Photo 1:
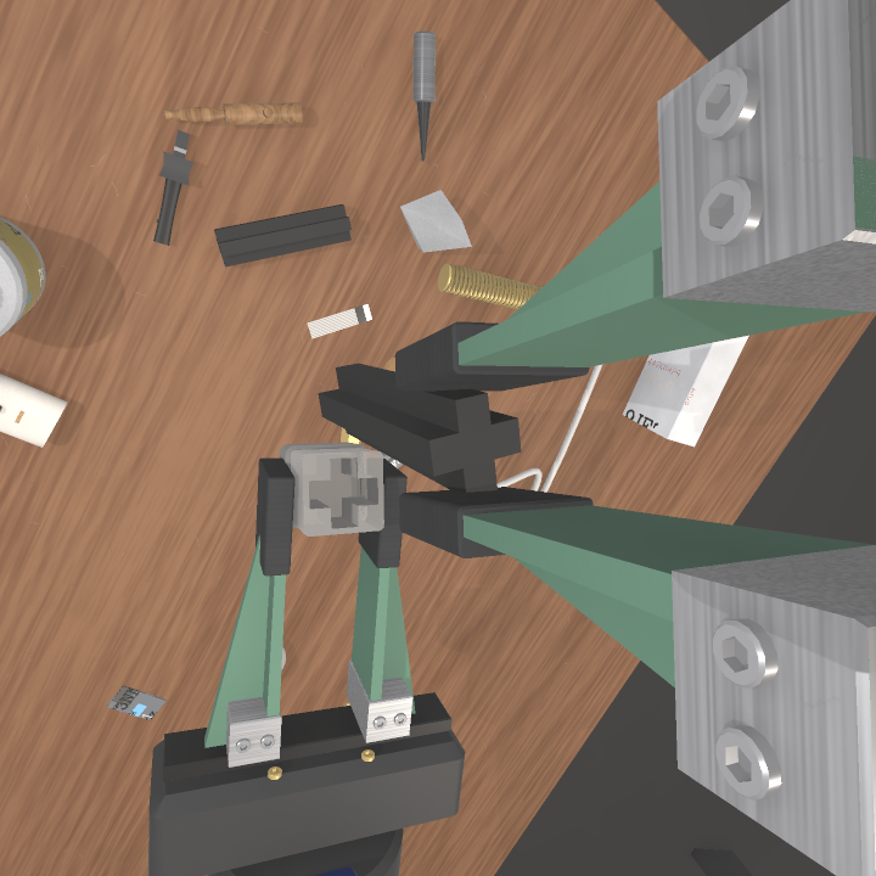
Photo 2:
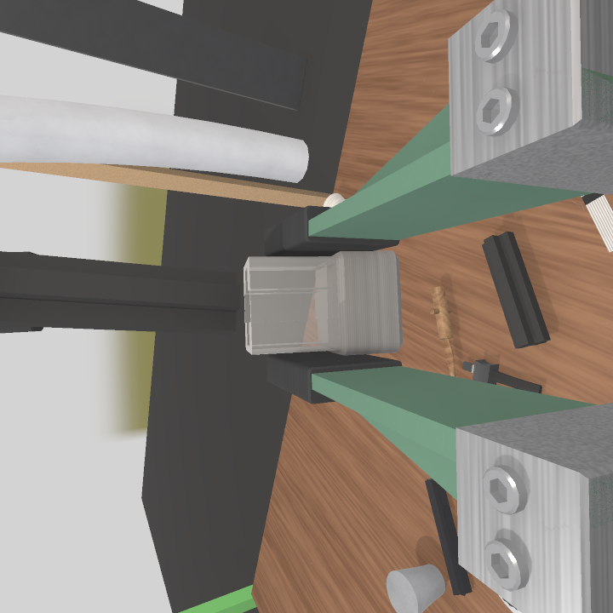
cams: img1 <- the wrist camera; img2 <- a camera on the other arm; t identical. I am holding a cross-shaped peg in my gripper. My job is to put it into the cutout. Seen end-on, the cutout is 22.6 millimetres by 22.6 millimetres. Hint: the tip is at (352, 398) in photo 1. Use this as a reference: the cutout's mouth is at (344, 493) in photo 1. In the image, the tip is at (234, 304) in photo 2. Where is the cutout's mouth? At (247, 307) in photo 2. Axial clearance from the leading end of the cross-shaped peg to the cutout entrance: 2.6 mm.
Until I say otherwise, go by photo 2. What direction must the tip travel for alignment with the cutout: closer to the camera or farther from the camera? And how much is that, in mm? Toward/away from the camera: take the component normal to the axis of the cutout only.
Closer, 30.6 mm

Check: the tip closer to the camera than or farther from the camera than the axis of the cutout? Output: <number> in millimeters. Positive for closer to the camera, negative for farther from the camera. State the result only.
-30.6

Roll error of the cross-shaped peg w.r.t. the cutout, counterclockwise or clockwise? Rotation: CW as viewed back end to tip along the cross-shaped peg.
Counterclockwise

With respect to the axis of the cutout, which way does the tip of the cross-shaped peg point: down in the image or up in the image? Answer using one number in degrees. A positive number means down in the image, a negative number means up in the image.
+5

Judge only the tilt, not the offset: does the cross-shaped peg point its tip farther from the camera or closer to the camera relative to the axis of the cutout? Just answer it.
Farther

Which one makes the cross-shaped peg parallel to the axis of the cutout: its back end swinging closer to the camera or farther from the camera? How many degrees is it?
Farther, 9°

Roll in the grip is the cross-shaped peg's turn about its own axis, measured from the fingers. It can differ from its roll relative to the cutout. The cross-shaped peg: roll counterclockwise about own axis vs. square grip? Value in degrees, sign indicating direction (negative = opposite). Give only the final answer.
+12
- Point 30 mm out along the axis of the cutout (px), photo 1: (369, 504)
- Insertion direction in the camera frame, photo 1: [-0.38, -0.03, 0.93]
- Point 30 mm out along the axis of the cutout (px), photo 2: (139, 310)
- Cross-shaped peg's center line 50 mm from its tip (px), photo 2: (80, 293)
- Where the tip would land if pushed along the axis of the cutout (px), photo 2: (241, 303)
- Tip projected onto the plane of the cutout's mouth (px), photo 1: (350, 398)
